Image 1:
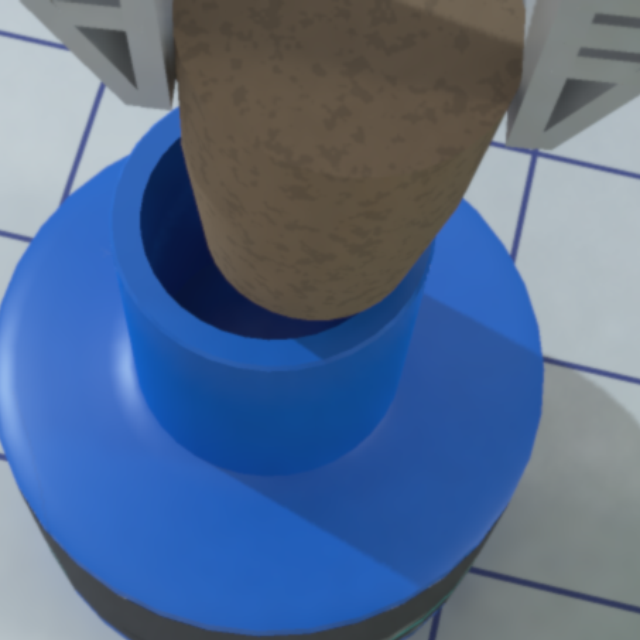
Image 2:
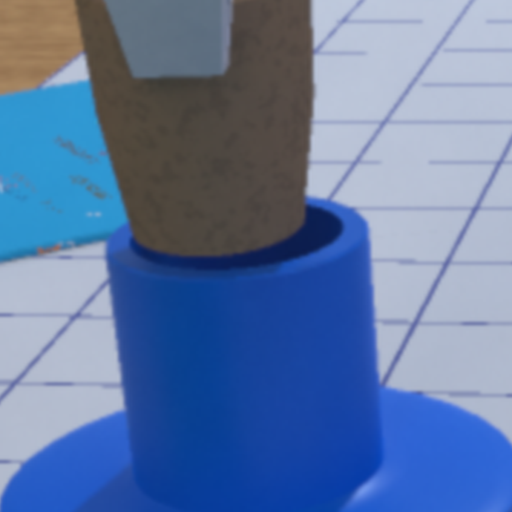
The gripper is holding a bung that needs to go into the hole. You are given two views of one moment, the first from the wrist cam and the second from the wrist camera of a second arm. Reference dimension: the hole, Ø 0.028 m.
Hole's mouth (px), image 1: [273, 218]
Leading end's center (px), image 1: [312, 222]
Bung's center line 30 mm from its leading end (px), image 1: [349, 32]
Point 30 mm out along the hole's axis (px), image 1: [278, 32]
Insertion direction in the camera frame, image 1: [-0.03, 0.31, 0.95]
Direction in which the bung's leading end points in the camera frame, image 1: [-0.09, 0.31, 0.95]
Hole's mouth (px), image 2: [236, 233]
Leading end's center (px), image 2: [218, 222]
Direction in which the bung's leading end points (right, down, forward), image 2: [0.05, 0.84, 0.54]
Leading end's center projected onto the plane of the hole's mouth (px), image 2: [220, 244]
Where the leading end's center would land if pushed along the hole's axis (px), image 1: [310, 236]
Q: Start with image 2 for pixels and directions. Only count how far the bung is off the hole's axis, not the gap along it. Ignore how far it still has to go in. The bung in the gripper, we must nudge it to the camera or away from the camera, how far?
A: Away from the camera, 3.8 mm.
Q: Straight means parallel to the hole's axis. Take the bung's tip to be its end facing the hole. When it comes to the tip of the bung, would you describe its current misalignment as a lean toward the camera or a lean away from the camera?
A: Away
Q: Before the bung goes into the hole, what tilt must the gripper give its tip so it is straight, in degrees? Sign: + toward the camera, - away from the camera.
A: +3°
